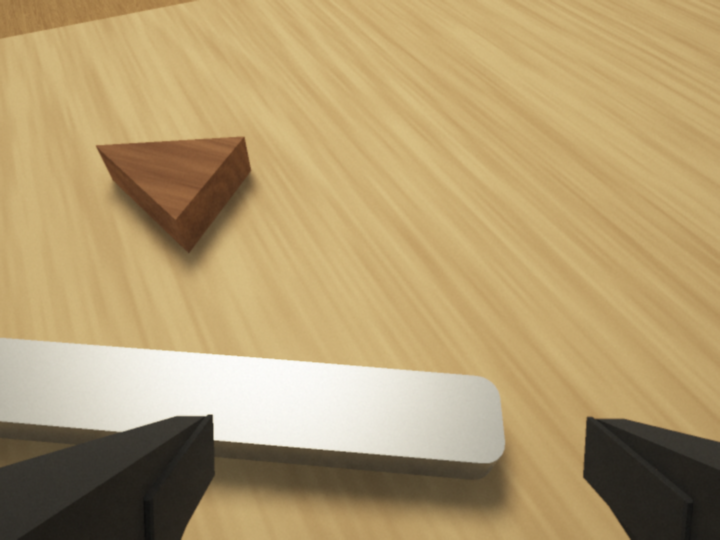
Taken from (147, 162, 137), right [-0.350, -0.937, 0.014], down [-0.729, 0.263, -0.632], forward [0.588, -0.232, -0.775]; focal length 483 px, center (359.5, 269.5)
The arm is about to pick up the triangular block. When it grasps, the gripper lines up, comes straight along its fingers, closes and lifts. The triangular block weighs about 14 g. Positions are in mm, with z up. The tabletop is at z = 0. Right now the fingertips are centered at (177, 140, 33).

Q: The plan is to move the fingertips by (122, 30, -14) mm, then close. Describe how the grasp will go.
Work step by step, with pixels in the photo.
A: Open fingertips: (83, 173) and (297, 176)
Their height above the table: 20 mm
Way in: clear.
The fingers overlap it by 4 mm from their tips.
They meet a corner or a slope.
That's too steep for friction to hold.
Answer: It slips out of the fingers as they lift.

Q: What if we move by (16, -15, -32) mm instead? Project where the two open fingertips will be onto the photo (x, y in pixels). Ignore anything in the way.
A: (282, 411) and (552, 413)

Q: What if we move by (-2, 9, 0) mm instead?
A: (171, 466) and (552, 469)

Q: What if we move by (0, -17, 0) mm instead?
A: (290, 418) and (645, 420)

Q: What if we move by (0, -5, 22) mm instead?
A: (218, 392) and (652, 395)

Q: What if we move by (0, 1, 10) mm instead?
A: (200, 427) and (600, 429)
